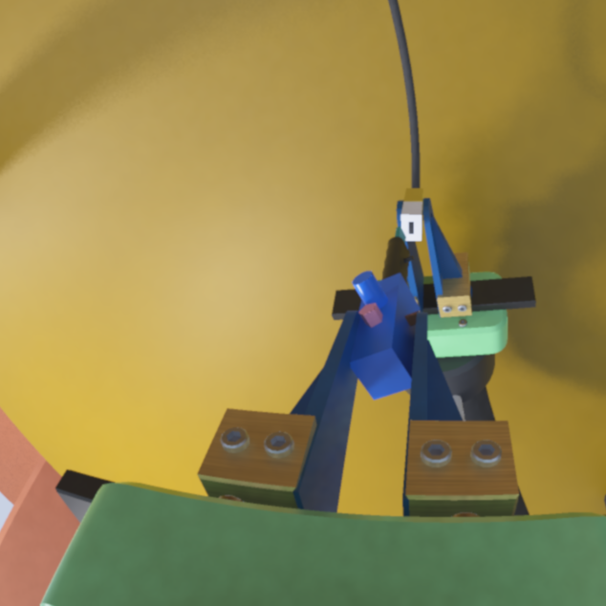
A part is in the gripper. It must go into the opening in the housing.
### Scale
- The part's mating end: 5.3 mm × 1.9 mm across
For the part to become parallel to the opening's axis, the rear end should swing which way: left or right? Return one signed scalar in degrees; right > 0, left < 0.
-1

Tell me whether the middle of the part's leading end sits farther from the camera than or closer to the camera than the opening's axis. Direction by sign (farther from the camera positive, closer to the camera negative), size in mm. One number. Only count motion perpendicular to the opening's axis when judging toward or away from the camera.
-1.6

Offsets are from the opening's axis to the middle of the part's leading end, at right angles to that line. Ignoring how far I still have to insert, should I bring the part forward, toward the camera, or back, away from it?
I should bring it back.

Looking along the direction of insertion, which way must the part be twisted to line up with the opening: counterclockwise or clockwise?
clockwise

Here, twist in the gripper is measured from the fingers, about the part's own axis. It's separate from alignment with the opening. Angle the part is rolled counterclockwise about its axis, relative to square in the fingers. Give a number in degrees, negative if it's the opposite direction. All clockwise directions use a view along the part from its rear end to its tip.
+25

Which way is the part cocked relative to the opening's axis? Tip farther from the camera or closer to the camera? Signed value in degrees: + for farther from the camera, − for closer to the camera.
-1
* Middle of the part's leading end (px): (401, 232)
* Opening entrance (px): (411, 227)
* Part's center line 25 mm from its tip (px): (397, 261)
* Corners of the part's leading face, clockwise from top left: (396, 227), (400, 225), (406, 236), (402, 238)
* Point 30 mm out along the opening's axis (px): (407, 259)
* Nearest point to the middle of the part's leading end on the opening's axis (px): (410, 237)
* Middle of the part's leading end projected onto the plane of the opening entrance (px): (402, 223)
